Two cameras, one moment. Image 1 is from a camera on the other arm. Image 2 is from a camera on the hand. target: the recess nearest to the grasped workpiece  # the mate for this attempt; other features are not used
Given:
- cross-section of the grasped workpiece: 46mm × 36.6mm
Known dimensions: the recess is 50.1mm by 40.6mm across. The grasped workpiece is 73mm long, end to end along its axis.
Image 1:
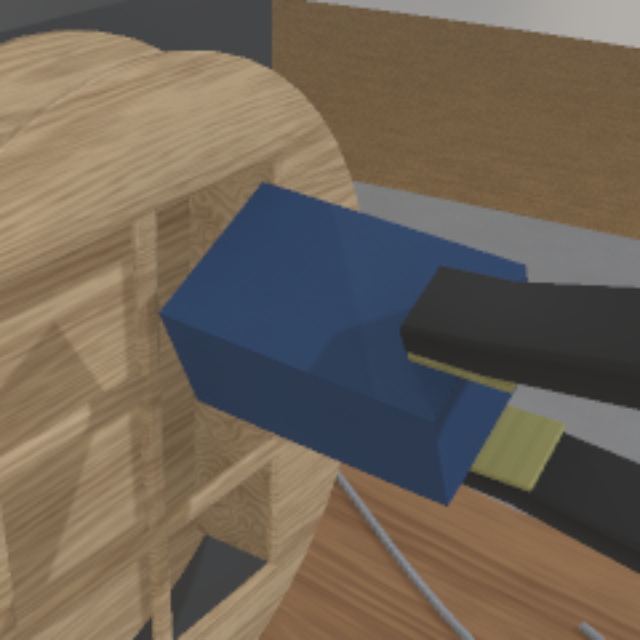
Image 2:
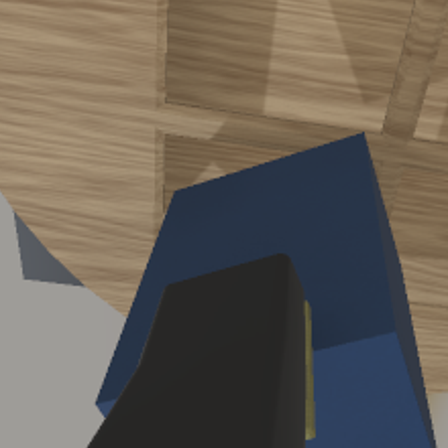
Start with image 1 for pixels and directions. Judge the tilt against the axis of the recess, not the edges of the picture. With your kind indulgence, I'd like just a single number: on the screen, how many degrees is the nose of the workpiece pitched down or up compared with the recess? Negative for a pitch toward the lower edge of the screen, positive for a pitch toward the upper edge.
+3°
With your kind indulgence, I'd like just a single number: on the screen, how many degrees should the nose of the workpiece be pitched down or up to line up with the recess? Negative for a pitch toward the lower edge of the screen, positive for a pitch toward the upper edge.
-3°
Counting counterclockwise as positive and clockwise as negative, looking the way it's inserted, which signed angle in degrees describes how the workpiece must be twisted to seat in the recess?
-27°
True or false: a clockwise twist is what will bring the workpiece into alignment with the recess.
True
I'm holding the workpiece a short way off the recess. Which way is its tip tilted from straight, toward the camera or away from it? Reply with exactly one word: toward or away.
toward
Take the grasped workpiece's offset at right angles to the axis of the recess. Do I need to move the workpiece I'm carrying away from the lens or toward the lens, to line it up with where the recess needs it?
I need to move it away from the lens.
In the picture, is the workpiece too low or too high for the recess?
It's too low in the picture.
